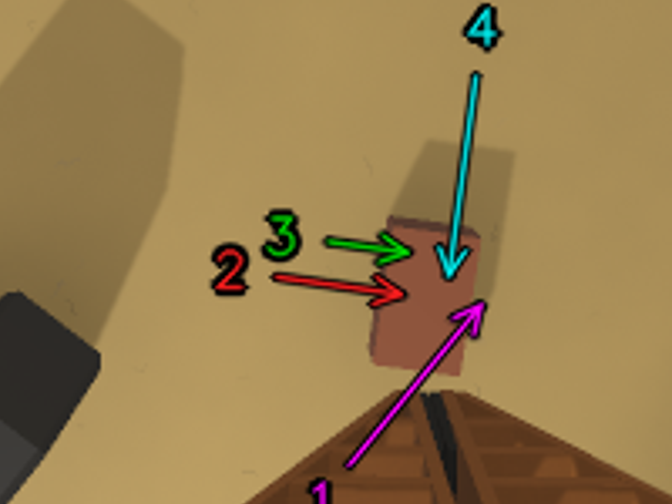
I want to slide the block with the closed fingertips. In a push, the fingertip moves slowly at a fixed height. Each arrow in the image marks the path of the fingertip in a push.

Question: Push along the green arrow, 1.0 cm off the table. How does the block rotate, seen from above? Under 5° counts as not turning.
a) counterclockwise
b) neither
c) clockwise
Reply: c

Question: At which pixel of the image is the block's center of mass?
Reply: (423, 294)

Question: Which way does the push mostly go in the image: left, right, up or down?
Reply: right

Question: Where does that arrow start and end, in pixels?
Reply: From (328, 241) to (407, 252)
